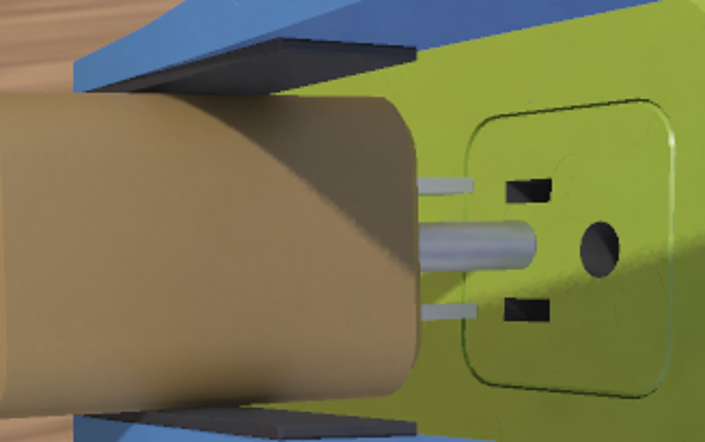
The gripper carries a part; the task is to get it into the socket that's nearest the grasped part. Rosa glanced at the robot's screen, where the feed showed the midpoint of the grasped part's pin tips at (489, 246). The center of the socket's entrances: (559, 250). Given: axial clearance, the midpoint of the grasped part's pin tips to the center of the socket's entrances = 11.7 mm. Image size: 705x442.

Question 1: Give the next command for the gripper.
Tilt the part's rear end 2.1° up in the image and 3.8° closer to the camera, pivoting on its tip. Move the part 3.1 mm farther from the camera. Then slide it straight in.
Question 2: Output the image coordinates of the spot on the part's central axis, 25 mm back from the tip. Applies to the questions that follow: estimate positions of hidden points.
(268, 252)
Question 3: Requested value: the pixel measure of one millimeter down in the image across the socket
9.6
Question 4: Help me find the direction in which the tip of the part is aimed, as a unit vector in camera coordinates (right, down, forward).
[0.93, -0.03, 0.37]
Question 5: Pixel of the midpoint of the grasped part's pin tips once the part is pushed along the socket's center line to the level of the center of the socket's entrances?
(580, 248)
